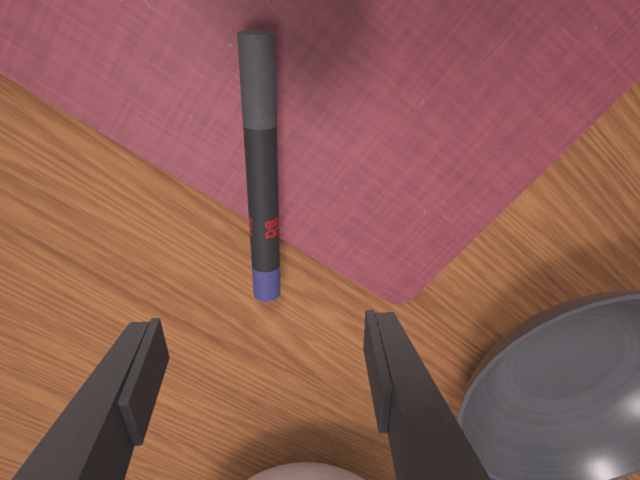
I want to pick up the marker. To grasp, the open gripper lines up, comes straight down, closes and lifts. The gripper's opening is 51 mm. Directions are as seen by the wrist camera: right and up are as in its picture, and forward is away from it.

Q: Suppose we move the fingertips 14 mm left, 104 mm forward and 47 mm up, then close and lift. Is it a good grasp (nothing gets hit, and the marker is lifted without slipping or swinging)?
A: No.

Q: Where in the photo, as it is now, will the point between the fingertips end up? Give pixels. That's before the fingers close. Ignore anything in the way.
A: [262, 192]

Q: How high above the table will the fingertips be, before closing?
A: 19 mm
